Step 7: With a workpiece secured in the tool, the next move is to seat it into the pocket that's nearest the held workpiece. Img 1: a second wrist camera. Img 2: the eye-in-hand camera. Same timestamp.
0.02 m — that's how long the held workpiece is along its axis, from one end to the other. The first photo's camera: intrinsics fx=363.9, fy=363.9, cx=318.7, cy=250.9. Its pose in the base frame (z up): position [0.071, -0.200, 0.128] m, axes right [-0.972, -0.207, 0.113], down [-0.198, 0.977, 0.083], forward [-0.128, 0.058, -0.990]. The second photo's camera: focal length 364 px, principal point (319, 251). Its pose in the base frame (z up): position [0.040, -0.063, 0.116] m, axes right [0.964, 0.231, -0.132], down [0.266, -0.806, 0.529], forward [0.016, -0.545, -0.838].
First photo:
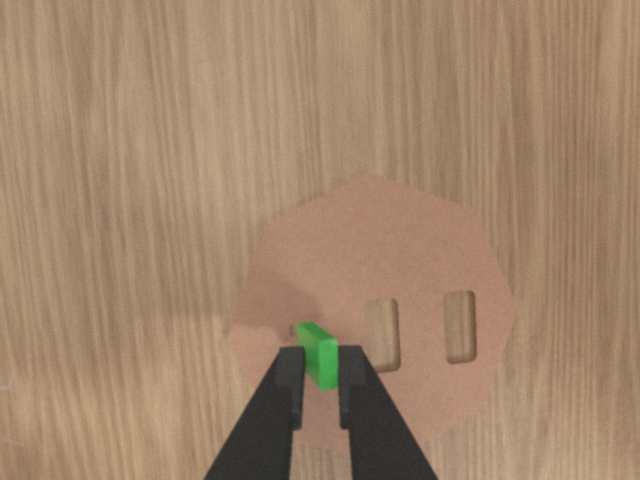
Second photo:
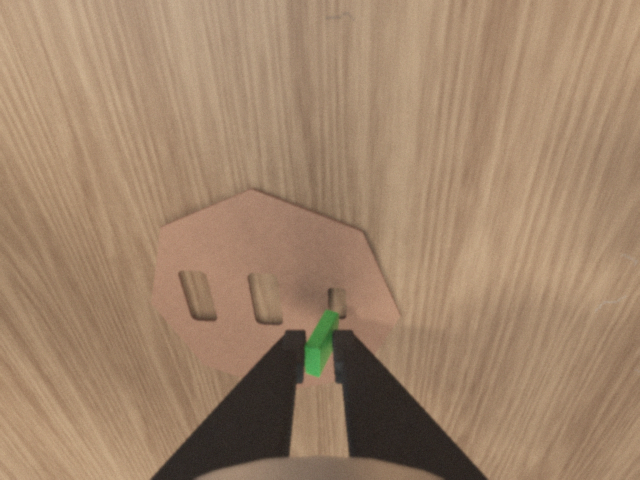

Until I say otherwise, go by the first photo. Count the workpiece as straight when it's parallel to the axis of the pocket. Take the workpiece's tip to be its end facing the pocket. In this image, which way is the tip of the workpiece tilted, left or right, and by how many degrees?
Left, 14.2 degrees
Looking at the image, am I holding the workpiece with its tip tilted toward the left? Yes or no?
Yes
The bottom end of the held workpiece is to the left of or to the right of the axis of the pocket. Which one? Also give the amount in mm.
right, 2 mm
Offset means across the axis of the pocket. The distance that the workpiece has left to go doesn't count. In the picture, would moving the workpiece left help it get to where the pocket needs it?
Yes
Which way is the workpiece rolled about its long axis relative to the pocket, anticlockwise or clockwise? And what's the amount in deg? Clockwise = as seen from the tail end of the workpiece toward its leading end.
clockwise, 2.7°
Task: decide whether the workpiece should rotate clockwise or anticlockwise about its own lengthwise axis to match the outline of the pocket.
anticlockwise
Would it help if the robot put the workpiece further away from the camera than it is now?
Yes
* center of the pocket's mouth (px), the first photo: (301, 345)
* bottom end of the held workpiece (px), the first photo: (306, 343)
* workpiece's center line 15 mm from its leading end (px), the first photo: (322, 359)
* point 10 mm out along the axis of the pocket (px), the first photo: (303, 355)
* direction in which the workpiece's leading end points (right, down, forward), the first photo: [-0.36, -0.07, 0.93]
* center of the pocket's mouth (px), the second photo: (337, 304)
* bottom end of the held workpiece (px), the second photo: (332, 324)
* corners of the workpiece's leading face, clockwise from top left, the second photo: (325, 308), (339, 312), (338, 339), (325, 335)
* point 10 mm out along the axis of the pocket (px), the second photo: (334, 321)
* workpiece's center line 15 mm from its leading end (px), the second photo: (317, 352)
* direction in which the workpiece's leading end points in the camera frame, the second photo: [0.37, -0.50, 0.78]
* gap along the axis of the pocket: 8 mm
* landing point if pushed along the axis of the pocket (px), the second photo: (334, 310)
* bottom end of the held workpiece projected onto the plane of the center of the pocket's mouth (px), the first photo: (304, 335)
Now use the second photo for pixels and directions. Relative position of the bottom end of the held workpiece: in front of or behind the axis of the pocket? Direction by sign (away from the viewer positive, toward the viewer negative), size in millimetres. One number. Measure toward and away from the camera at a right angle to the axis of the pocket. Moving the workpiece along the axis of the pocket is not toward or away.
3
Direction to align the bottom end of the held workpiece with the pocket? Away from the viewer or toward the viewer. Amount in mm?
toward, 3 mm
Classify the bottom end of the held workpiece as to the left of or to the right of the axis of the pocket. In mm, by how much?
left, 1 mm
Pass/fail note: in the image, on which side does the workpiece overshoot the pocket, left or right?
Left
